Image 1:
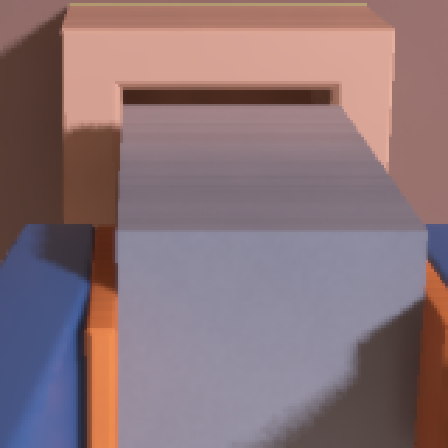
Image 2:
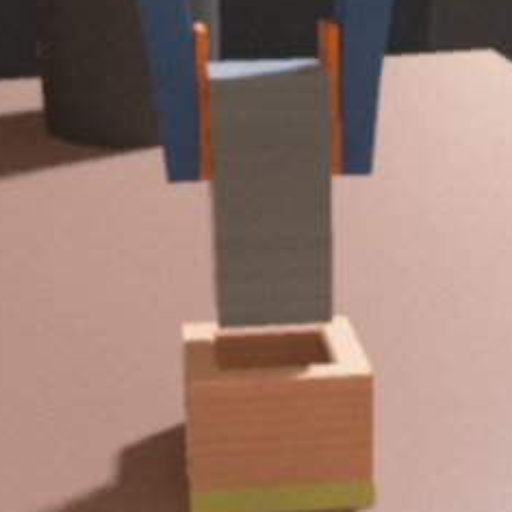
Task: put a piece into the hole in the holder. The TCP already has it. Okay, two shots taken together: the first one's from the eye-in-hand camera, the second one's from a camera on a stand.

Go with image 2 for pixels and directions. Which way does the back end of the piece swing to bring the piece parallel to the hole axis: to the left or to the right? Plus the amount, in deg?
0°
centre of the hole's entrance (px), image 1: (225, 192)
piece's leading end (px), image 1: (229, 210)
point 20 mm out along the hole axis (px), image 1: (235, 233)
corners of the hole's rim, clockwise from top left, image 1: (121, 89), (332, 89), (324, 291), (122, 291)
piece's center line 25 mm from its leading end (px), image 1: (243, 270)
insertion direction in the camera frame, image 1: [0.00, -0.30, 0.96]
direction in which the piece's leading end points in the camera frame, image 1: [0.00, -0.30, 0.95]
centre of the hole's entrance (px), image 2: (271, 347)
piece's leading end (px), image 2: (270, 308)
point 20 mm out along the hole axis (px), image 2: (269, 265)
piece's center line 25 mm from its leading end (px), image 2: (268, 205)
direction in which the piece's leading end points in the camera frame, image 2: [0.02, 0.96, 0.29]
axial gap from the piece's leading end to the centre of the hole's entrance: 9.5 mm
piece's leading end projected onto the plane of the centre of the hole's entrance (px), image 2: (271, 347)
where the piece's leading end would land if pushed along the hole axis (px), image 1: (225, 192)
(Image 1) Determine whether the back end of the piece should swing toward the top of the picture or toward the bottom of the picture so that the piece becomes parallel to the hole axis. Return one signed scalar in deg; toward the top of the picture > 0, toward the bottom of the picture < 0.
0
